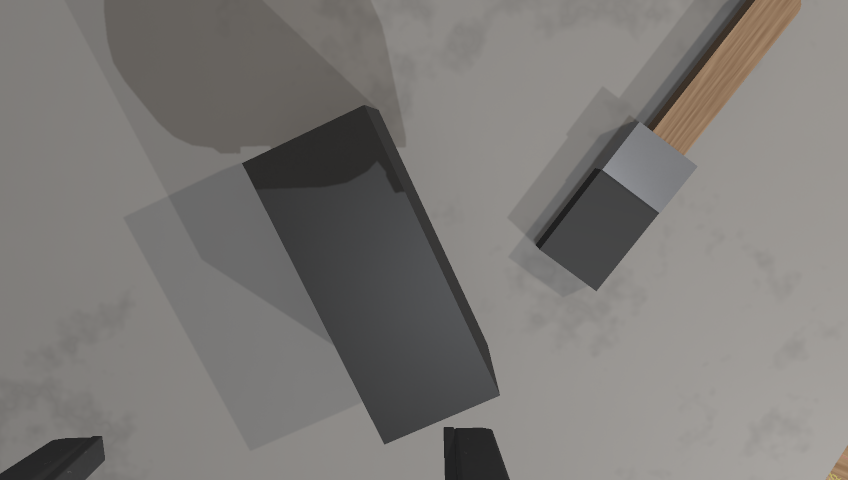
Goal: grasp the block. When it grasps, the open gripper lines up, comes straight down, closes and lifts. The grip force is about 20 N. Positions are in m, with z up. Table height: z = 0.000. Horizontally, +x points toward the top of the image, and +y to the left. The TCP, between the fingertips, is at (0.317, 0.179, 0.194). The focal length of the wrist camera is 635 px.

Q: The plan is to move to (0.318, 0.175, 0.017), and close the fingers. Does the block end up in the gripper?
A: Yes.

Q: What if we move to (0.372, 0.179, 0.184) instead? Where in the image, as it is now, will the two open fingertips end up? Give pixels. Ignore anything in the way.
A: (107, 133) and (444, 121)

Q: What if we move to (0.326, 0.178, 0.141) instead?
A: (209, 311) and (443, 304)
